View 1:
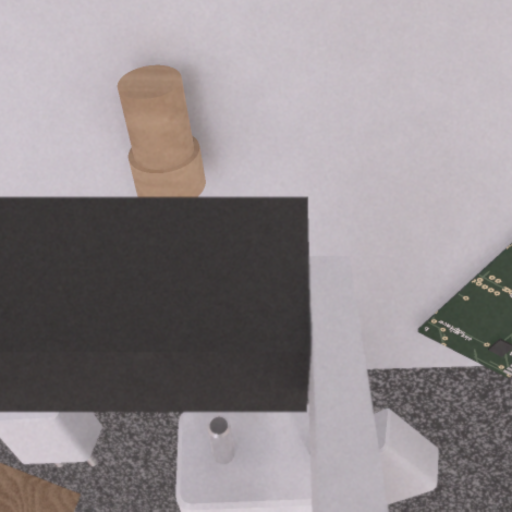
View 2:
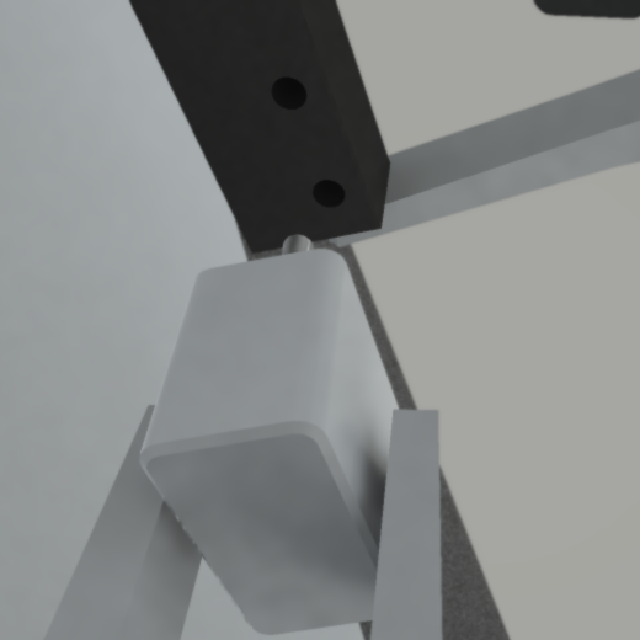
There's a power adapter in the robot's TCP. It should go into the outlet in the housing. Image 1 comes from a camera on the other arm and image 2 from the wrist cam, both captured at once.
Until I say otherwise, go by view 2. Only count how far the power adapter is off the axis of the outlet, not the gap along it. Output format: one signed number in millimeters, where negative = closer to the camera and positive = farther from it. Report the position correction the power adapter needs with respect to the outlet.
-11.0
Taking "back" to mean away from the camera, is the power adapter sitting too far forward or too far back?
too far back
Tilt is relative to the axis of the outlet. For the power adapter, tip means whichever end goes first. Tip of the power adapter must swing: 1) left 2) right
2
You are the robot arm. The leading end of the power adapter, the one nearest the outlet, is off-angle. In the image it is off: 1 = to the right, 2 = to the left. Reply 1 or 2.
2
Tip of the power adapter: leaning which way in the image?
Left
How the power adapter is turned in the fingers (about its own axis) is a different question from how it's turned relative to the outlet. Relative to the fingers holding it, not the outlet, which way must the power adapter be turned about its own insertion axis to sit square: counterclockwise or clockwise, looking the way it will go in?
Clockwise
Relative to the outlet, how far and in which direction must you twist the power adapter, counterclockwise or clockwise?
Twist it 2.1° counterclockwise.
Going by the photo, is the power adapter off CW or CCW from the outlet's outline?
It's off 2.1° CW.
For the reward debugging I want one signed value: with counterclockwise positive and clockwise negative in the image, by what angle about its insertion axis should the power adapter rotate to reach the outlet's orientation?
2.1°
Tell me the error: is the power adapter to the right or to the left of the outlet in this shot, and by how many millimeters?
To the right, 6.7 millimeters
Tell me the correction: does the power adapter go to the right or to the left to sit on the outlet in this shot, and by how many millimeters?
To the left, 6.7 millimeters
